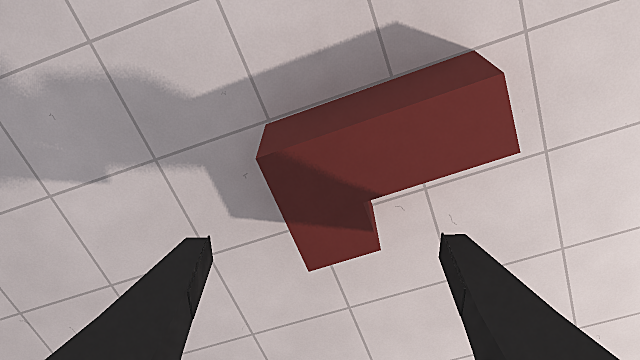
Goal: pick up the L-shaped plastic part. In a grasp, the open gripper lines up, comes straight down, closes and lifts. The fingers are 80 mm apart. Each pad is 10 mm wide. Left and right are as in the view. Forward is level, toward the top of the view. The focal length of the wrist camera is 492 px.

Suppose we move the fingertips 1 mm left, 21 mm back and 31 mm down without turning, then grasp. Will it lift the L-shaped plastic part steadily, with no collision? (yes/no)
no

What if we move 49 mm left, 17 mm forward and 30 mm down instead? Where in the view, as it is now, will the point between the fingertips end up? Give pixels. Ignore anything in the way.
(198, 167)

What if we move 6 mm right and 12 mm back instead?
(341, 274)
